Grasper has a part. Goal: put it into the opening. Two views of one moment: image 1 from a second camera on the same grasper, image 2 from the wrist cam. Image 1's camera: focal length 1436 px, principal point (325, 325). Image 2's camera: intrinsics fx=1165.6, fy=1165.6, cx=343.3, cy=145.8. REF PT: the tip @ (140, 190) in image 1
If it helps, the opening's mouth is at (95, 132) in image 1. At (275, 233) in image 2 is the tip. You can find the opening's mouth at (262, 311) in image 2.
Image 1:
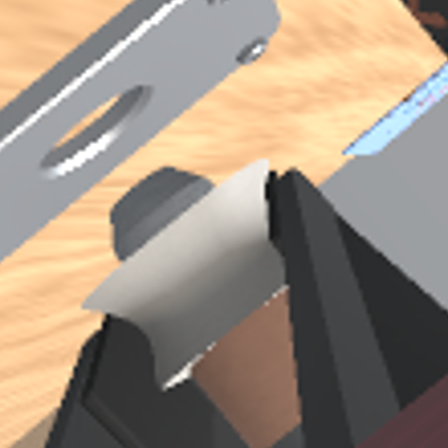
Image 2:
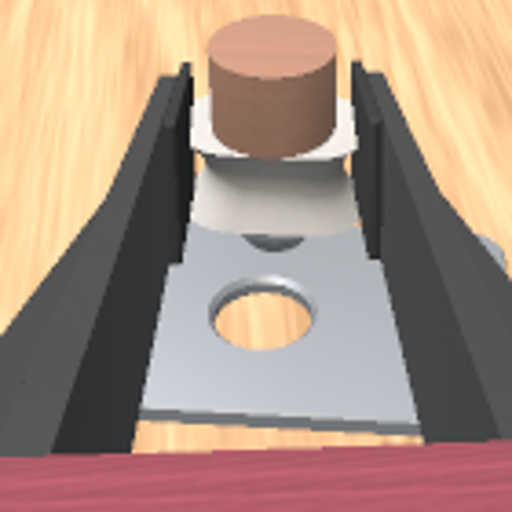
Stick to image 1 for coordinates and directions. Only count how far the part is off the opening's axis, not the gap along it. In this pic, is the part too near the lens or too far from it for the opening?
Too far
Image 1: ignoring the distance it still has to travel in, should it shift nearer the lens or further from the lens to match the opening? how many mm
nearer the lens, 12 mm
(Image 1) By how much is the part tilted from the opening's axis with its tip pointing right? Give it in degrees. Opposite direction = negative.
0.0
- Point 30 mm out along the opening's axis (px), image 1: (258, 334)
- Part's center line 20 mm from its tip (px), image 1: (241, 315)
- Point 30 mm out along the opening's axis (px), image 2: (258, 152)
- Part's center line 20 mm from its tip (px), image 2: (273, 129)
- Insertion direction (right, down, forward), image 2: [-0.02, 0.83, 0.56]
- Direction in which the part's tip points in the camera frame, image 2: [-0.02, 0.83, 0.56]
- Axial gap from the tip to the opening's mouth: 6 mm
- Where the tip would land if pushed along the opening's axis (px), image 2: (276, 264)
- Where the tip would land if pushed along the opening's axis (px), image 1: (108, 150)
